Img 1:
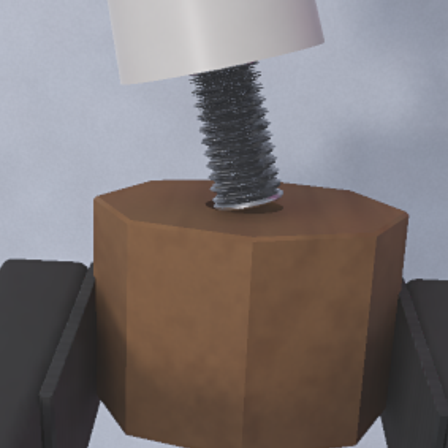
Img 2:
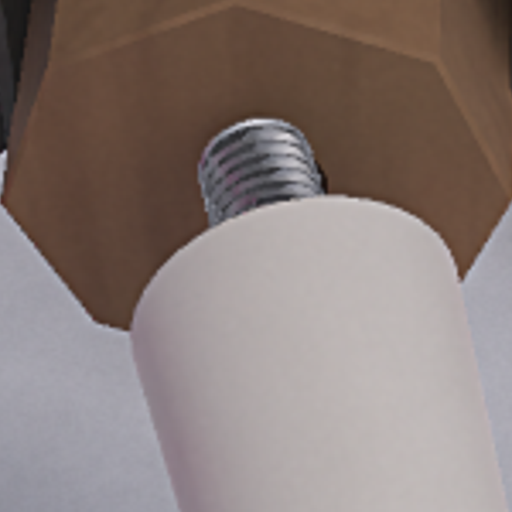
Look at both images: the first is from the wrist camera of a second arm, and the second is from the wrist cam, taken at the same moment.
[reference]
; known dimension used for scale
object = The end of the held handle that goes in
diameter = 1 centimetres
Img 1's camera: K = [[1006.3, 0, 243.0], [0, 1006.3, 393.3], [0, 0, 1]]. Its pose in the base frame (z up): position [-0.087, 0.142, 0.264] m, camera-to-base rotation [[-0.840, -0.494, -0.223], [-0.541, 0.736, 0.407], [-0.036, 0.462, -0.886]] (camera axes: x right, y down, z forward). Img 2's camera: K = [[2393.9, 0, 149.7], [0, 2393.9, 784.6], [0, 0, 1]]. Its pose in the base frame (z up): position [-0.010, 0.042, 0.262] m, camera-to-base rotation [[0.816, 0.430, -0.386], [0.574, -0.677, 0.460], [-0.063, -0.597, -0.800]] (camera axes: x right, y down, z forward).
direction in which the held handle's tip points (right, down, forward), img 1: [0.19, 0.92, 0.35]
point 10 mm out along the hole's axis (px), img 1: (248, 134)

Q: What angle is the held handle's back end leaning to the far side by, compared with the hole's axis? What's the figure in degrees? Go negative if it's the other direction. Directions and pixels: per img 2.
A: -1
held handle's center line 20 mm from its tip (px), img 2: (297, 331)
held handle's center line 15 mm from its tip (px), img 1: (227, 91)

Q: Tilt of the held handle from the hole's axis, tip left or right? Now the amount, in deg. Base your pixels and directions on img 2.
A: 14° left

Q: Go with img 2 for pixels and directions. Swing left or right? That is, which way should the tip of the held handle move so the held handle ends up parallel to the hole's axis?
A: right

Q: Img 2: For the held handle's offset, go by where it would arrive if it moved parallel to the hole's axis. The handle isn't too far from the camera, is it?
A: No, it isn't.
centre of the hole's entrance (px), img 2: (264, 188)
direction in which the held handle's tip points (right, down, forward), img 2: [-0.16, -0.84, 0.51]
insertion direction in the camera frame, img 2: [0.08, -0.86, 0.50]
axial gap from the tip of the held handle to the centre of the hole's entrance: 1.5 mm
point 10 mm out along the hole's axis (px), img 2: (258, 274)
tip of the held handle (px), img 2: (253, 157)
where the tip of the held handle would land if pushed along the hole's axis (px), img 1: (248, 212)
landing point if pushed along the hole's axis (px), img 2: (254, 145)
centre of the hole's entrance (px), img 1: (244, 205)
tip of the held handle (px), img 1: (249, 202)

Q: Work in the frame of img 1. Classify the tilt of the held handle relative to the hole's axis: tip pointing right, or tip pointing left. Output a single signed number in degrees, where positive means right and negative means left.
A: 14
